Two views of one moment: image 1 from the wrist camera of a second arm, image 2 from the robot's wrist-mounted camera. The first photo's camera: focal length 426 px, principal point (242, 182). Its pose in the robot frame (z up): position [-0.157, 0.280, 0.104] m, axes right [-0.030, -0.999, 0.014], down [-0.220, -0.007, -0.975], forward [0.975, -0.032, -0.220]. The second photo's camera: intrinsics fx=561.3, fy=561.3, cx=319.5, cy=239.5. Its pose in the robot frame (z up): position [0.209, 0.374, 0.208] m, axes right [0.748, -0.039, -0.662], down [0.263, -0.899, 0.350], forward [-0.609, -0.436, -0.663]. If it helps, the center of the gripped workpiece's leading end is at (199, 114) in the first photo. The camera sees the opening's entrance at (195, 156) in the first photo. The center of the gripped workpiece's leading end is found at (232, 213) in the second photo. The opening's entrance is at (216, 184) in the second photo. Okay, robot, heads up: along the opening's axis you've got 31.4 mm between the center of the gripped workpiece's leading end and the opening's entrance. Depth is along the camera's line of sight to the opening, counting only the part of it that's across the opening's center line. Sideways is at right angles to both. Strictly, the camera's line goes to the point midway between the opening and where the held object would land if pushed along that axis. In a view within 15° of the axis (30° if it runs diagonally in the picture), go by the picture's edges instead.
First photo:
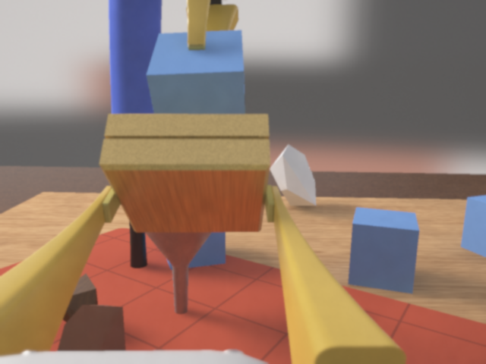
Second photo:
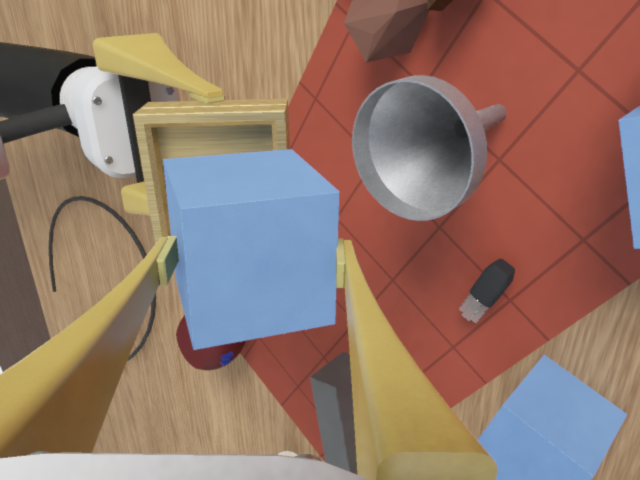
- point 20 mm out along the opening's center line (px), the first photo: (196, 119)
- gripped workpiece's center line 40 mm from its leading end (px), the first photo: (203, 76)
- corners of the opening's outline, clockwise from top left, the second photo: (149, 128), (271, 125), (278, 235), (167, 238)
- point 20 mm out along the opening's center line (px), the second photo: (208, 202)
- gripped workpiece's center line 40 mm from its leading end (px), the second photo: (259, 260)
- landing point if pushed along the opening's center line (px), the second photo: (242, 184)
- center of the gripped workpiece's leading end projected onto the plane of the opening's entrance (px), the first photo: (197, 168)
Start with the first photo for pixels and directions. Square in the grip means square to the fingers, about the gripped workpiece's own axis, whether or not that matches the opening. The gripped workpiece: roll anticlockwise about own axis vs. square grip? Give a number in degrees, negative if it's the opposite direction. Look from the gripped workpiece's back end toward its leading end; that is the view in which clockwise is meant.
0
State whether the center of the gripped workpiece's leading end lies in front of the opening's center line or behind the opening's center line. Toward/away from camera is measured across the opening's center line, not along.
behind
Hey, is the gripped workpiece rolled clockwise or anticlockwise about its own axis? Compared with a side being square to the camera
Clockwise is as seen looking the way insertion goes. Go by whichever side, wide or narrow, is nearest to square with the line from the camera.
clockwise
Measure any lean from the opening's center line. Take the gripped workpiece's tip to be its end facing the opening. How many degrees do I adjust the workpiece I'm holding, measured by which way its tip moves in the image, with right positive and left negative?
2°
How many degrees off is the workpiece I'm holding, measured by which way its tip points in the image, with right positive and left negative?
-2°
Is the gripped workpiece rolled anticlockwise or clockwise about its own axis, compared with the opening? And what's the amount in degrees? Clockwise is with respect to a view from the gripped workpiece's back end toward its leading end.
clockwise, 3°
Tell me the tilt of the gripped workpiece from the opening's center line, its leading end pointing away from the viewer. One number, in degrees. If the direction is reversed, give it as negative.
-19
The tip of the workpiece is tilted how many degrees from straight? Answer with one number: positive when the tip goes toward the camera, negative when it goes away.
+19°
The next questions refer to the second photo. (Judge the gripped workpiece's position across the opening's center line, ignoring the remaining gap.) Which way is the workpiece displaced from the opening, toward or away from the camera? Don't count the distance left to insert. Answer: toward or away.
toward
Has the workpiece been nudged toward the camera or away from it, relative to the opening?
Toward it
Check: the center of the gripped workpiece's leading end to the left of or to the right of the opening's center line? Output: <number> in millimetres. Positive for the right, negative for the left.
+9.8
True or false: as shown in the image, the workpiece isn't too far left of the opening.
True
